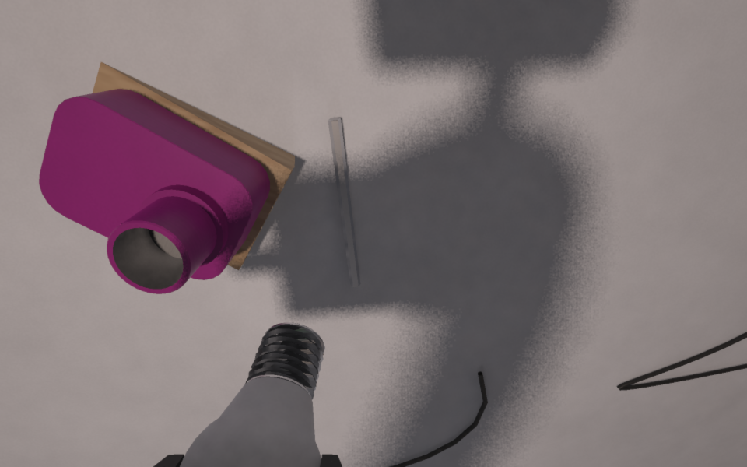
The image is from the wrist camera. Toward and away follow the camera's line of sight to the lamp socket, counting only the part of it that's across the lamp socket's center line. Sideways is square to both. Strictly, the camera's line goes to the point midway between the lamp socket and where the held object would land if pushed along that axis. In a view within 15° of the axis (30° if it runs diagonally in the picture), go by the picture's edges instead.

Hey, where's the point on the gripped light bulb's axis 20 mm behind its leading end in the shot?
(273, 411)

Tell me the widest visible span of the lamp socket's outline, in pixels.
75 px

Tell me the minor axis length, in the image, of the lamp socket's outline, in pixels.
56 px

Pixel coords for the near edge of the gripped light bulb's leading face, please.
(308, 327)

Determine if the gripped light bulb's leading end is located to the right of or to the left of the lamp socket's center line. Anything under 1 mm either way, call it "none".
right

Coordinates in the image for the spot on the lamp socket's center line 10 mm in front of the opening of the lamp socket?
(125, 279)

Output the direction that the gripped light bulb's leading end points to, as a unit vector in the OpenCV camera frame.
[0.09, -0.58, 0.81]

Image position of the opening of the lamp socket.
(148, 259)

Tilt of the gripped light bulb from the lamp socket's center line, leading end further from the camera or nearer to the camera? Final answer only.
nearer

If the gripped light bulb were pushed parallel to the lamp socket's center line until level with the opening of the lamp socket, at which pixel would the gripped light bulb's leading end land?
(298, 329)

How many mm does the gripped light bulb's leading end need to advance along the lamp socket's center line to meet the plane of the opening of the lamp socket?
6 mm

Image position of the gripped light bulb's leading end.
(294, 342)
